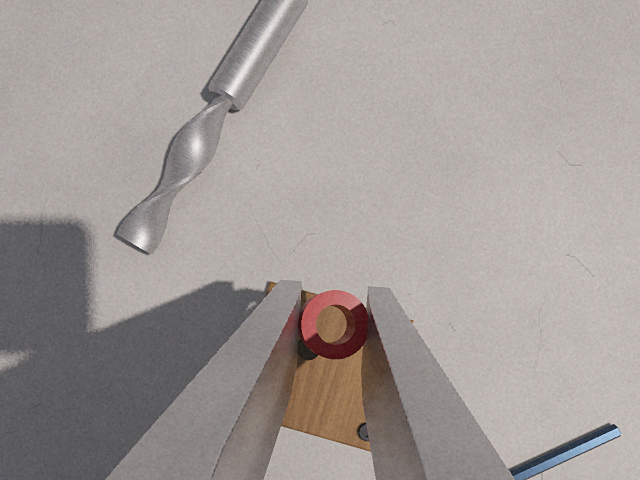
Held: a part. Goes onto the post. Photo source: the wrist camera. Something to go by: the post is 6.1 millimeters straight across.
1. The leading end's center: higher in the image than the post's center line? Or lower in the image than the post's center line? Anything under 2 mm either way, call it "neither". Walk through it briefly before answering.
Leading end at [328, 323], post at [308, 348]
Gap along the axis ≈ 5.2 mm
Pushed straight on, it lands at [328, 324]
Its miss has a component of 24.0 px up in the image
Scale that way ≈ 4.06 px/mm
Offset = 24.0 / 4.06 = 5.9 mm
=> higher

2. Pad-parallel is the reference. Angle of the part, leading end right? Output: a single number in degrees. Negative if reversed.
-7

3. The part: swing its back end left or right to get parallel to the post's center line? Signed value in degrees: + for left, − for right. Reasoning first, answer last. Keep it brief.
Leading end at [328, 323]
10 mm back along its center line: [333, 324]
If it were straight, that would be at [328, 323]
The difference has a component of 5.6 px right
At about 4.42 px/mm, that's 5.6 / 4.42 = 1.3 mm
Its back end leans asin(1.3 / 10) = 7° that way, so its leading end points left
=> +7

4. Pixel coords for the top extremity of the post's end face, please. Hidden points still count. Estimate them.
[308, 335]

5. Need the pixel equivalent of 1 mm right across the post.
4.0

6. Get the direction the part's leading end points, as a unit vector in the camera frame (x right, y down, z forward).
[-0.11, 0.12, 0.99]

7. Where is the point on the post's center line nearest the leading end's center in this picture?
[307, 348]
